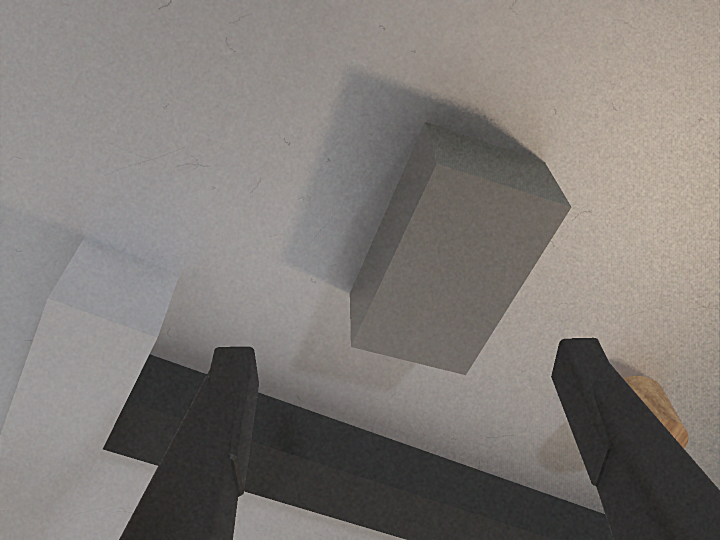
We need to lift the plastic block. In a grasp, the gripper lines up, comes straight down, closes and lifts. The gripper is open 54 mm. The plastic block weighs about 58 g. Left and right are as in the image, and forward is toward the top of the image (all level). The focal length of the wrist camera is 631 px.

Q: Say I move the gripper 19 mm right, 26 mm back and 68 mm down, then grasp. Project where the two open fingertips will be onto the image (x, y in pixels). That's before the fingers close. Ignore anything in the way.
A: (355, 263) and (538, 259)

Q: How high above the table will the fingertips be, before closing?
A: 16 mm

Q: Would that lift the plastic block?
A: Yes.
